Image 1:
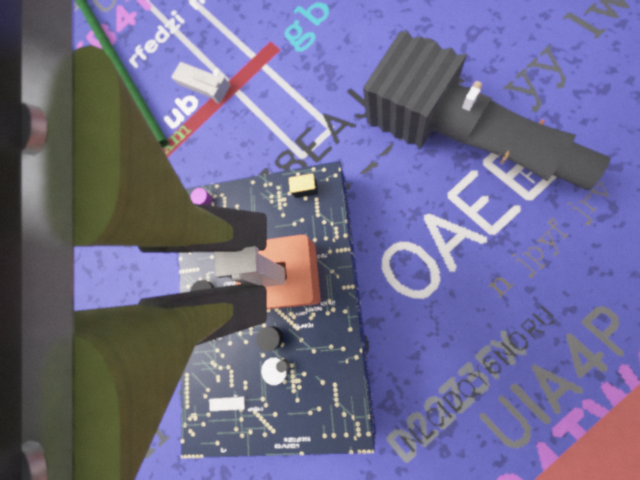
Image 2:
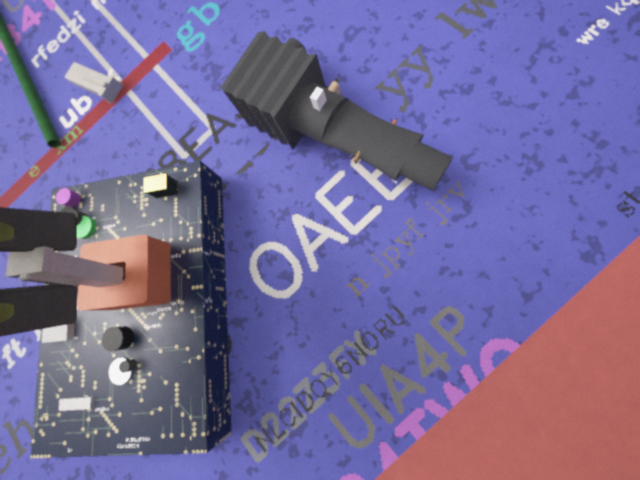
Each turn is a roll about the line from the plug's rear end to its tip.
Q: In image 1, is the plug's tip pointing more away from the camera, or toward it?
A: away
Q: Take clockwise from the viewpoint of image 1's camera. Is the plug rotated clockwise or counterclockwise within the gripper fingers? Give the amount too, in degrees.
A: counterclockwise, 8°
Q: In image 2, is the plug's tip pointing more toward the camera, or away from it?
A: away
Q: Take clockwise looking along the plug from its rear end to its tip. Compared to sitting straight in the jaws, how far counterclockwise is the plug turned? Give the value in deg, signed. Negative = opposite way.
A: +8
